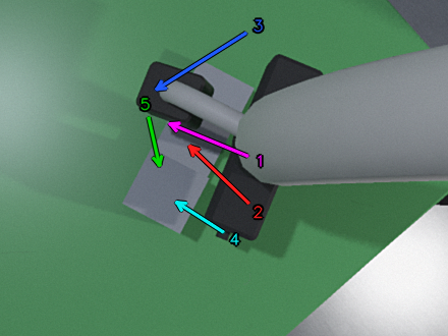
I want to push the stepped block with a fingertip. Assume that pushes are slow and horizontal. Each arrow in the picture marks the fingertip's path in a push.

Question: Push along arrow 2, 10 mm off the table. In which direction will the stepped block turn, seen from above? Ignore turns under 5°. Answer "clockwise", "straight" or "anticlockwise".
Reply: anticlockwise
